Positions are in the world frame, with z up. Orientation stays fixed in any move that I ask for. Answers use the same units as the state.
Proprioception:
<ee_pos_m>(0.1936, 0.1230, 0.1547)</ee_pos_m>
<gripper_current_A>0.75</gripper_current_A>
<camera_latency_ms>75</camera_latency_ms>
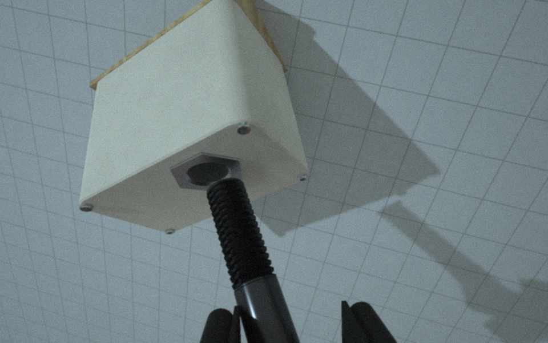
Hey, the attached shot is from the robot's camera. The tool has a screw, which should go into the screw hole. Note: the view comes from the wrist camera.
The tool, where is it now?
(0.1936, 0.1230, 0.1547)
